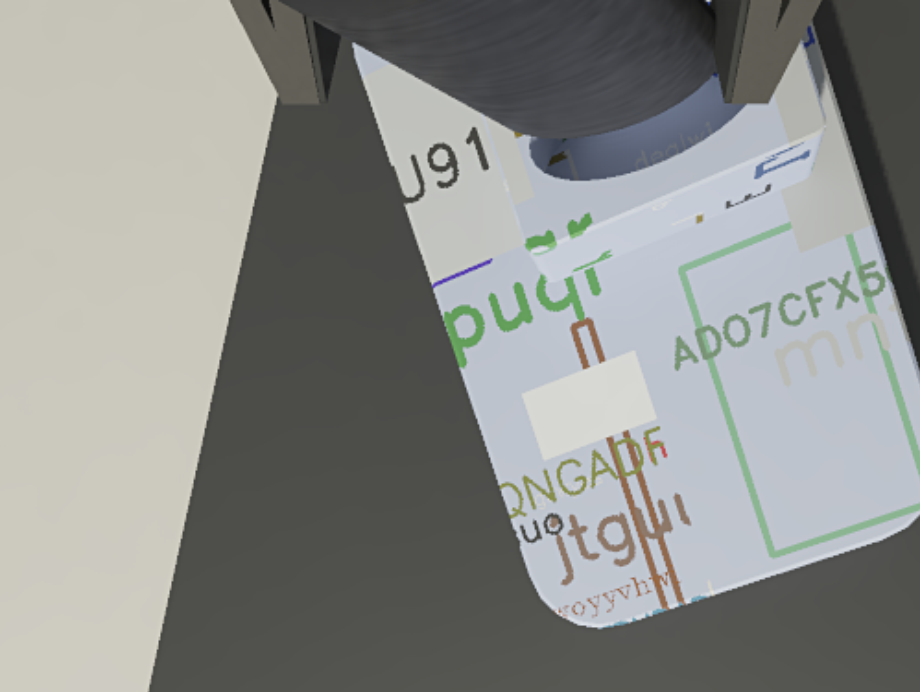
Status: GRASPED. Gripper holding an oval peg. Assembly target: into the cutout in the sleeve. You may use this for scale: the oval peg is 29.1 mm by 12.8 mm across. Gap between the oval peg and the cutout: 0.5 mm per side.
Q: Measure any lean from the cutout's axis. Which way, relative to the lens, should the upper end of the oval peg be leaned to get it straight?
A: Away from the lens
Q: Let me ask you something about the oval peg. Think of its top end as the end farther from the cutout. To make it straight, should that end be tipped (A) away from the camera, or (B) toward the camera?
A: A
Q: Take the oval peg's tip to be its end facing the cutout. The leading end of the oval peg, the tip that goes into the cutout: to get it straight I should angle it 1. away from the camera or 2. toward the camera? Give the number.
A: 2
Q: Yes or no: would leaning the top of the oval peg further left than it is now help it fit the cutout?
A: no
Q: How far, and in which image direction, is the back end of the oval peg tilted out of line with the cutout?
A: 19° to the left
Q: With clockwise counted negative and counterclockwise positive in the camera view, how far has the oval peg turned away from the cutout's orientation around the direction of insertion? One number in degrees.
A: -19°
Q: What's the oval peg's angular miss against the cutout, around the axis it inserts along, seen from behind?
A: 19 degrees clockwise
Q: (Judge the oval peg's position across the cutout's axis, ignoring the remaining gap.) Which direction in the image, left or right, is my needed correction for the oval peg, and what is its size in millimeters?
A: Right, 4.6 mm
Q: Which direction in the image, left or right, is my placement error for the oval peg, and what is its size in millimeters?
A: Left, 4.6 mm
